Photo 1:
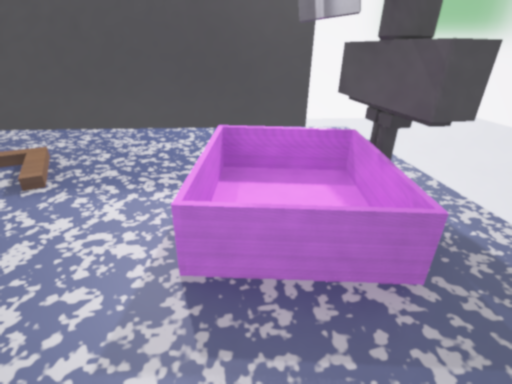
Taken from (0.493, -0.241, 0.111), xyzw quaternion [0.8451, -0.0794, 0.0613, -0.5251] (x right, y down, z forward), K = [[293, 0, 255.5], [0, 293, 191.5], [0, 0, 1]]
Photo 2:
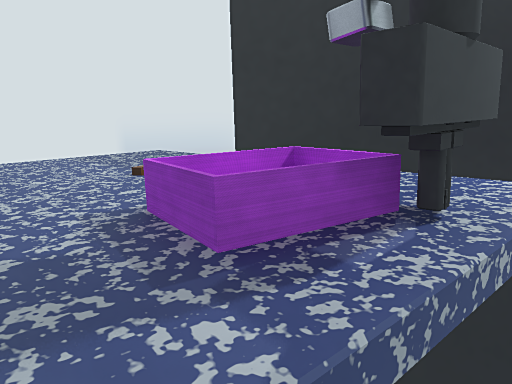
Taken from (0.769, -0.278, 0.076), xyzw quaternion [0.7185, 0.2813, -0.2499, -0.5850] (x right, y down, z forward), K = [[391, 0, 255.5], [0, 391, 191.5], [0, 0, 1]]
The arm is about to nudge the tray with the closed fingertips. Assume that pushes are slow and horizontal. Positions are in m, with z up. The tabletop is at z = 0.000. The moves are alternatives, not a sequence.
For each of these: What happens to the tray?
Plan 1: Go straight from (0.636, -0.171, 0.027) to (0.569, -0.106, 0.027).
It slides, and turns clockwise by about 20° (seen from above).
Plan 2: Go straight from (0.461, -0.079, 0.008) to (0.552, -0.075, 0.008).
It slides, and turns counterclockwise by about 20° (seen from above).
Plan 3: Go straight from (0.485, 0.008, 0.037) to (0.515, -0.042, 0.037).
It slides, and turns counterclockwise by about 10° (seen from above).
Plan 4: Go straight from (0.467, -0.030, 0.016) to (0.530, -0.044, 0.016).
It slides along with almost no turn.
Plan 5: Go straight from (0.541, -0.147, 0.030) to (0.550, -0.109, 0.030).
It slides along with almost no turn.
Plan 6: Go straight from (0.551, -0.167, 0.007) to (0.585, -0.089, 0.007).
It slides, and turns counterclockwise by about 20° (seen from above).
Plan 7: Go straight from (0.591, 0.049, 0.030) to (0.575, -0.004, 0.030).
It slides along with almost no turn.
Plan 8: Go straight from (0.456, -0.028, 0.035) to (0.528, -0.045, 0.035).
It slides along with almost no turn.
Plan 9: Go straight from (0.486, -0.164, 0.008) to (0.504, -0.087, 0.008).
It slides, and turns clockwise by about 10° (seen from above).
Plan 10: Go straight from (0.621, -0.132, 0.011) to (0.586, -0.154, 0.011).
It slides, and turns clockwise by about 15° (seen from above).
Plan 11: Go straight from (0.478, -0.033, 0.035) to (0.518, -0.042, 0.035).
It slides along with almost no turn.
